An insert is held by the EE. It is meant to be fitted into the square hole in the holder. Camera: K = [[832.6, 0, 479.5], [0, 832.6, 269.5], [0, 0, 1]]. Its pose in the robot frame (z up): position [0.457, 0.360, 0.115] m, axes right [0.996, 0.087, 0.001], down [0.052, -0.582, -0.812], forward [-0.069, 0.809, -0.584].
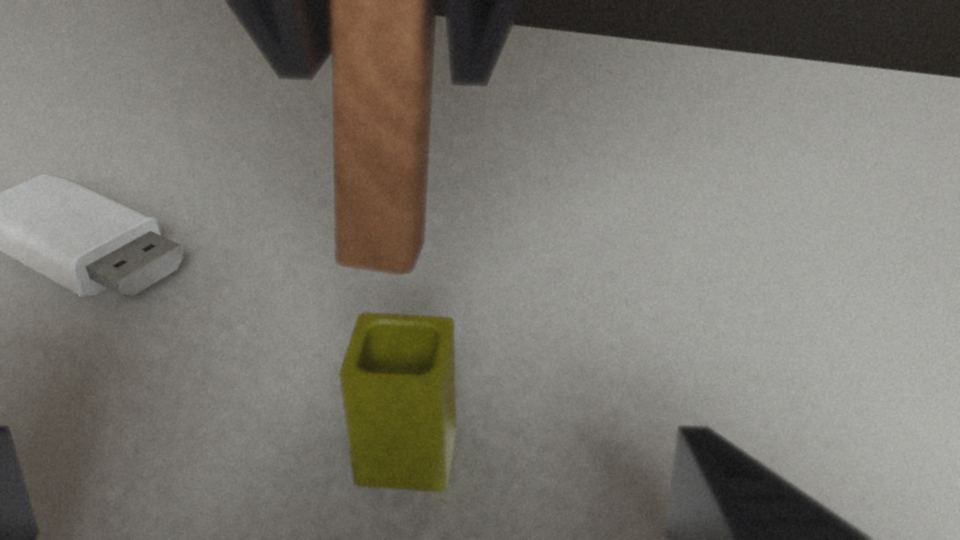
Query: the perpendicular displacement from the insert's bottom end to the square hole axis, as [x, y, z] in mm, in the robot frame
[0.4, 3.8, 0.0]
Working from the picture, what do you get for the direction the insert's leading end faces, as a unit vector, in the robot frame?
[-0.07, -0.06, -1.00]
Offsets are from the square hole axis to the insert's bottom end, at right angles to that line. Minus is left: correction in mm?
1.2 mm
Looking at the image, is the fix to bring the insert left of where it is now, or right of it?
The fix is to bring it right.
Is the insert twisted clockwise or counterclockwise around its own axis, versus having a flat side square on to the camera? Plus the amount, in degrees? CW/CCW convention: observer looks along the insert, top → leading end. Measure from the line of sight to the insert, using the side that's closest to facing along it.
Clockwise, 13 degrees
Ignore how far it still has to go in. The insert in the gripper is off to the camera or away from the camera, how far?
To the camera, 3.6 mm.
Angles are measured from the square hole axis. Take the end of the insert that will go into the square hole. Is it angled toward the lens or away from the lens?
Toward the lens
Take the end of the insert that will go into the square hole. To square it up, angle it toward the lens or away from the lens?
Away from the lens
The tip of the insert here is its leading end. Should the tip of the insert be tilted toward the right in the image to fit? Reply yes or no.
yes
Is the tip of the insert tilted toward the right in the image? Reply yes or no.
no
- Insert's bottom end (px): (381,249)
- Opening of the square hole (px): (398,346)
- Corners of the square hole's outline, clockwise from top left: (369,320), (440,324), (430,374), (354,369)
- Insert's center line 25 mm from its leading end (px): (384,35)
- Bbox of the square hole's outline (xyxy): [354, 320, 440, 374]
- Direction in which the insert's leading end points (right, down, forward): [-0.08, 0.84, 0.54]
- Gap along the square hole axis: 17.9 mm
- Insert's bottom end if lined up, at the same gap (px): (390,232)
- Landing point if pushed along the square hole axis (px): (390,365)
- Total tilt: 5 degrees
